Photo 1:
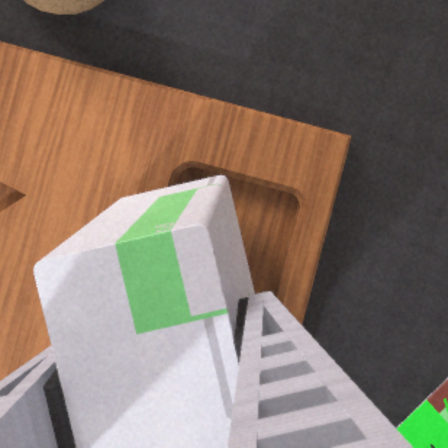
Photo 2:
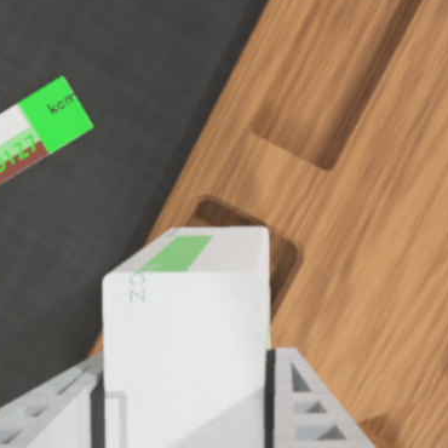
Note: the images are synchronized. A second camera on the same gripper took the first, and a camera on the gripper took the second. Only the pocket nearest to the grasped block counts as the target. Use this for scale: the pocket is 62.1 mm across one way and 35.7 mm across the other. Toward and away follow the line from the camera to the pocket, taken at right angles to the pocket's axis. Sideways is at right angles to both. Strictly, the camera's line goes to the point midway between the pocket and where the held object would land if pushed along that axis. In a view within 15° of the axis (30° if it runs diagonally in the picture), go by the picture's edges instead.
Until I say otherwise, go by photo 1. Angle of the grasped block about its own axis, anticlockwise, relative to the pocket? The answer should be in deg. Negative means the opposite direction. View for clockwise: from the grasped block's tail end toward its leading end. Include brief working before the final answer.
Across its leading end, its midline runs from (140, 301) to (250, 275)
Matched to the pocket, that would run from (140, 273) to (250, 303)
So it's rolled about 28° anticlockwise
So: +28
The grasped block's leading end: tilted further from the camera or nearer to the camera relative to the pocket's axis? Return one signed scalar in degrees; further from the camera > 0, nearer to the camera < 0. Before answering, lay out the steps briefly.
Leading end at (195, 288)
30 mm back along its center line: (176, 345)
If it were straight, that would be at (178, 338)
The difference has a component of 7.2 px further from the camera
At about 4.81 px/mm, that's 7.2 / 4.81 = 1.5 mm
Its tail end leans asin(1.5 / 30) = 3° that way, so its leading end points nearer to the camera
So: -3
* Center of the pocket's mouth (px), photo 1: (213, 289)
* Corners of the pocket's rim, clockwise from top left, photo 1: (181, 164), (304, 197), (246, 415), (121, 382)
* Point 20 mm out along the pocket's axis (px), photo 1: (206, 319)
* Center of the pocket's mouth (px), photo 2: (206, 309)
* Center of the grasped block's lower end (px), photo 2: (219, 320)
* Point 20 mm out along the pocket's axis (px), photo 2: (192, 340)
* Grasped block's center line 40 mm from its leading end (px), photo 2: (193, 393)
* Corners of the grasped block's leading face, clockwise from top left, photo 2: (167, 227), (268, 226), (270, 412), (170, 413)
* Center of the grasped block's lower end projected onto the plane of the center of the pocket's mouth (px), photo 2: (220, 316)
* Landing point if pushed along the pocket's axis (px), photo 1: (196, 284)
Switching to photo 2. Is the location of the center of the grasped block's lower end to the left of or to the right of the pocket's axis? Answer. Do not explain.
Right
